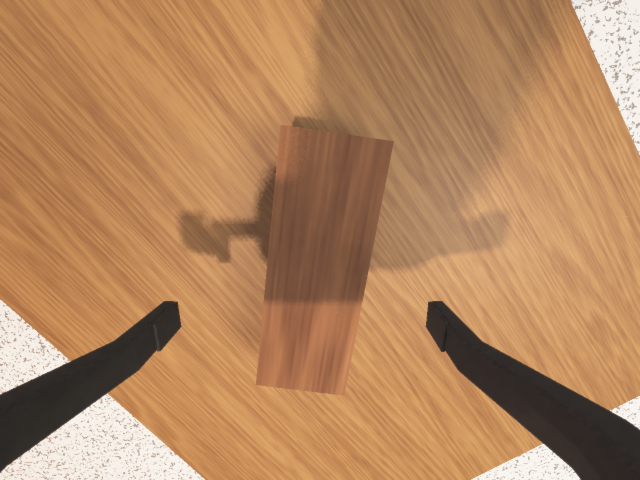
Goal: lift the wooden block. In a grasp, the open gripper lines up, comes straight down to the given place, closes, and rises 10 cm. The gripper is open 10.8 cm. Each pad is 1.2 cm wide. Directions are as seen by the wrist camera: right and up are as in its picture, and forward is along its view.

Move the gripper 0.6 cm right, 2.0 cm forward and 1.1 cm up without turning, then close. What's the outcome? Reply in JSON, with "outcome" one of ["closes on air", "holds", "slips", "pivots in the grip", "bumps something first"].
{"outcome": "closes on air"}

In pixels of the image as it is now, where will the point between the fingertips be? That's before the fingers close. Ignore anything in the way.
[317, 283]

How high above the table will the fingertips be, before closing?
3.9 cm

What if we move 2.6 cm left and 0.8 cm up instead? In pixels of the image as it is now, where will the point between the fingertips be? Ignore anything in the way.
[242, 296]
